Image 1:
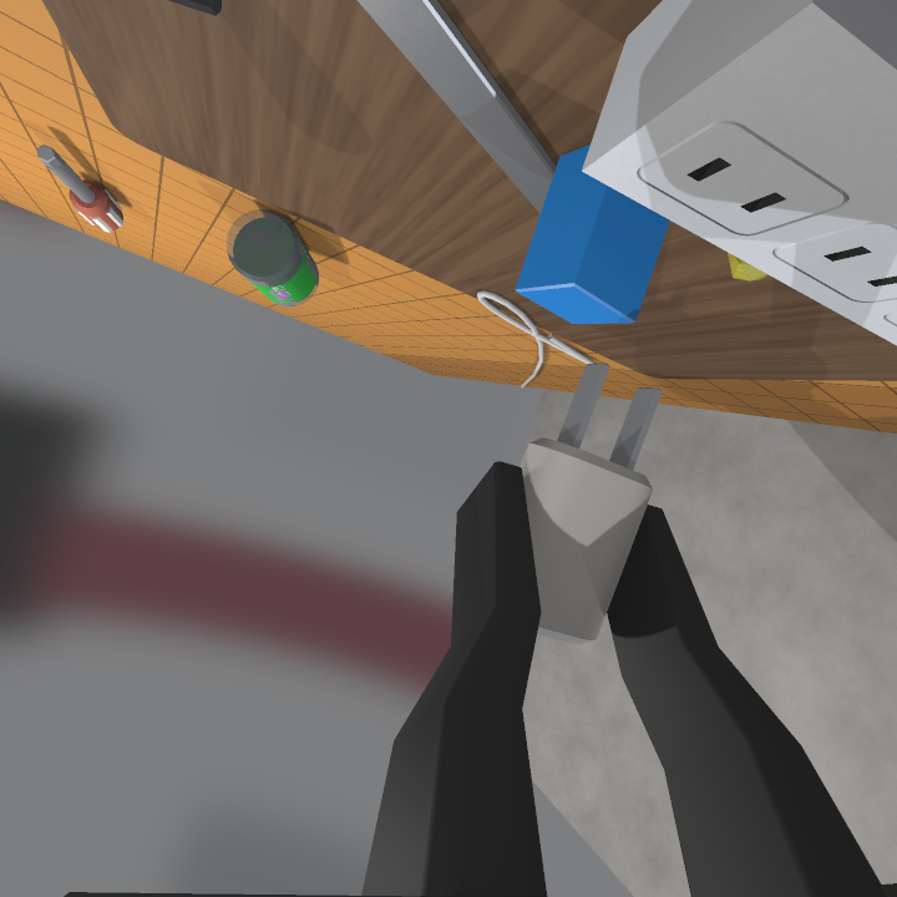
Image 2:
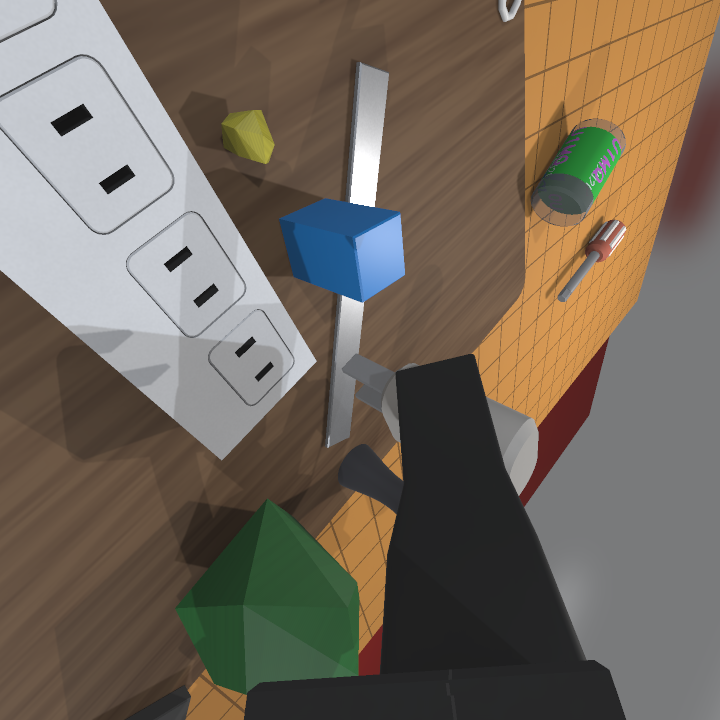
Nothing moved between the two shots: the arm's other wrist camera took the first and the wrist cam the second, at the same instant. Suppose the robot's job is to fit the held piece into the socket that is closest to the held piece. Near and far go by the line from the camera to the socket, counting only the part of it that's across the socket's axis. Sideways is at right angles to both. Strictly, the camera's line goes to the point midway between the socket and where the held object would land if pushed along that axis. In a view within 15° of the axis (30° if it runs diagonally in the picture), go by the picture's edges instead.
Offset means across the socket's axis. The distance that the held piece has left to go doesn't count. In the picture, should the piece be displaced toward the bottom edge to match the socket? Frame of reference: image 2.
Yes

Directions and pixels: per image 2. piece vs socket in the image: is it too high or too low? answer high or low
high

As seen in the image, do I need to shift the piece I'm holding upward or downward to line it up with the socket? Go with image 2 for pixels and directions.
downward

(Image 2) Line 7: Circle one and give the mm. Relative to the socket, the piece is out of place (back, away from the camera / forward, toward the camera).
Back, away from the camera, 5.1 mm

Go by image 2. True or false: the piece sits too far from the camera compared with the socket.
True

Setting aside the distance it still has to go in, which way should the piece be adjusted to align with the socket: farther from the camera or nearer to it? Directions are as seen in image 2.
Nearer

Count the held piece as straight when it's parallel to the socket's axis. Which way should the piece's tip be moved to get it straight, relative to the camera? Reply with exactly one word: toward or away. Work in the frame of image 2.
away
